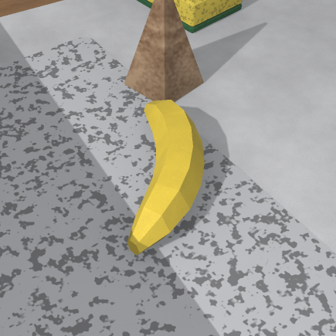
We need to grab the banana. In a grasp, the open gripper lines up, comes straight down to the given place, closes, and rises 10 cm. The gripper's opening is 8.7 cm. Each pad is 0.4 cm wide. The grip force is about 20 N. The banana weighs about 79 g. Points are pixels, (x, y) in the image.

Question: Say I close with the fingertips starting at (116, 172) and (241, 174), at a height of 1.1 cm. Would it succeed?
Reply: Yes.
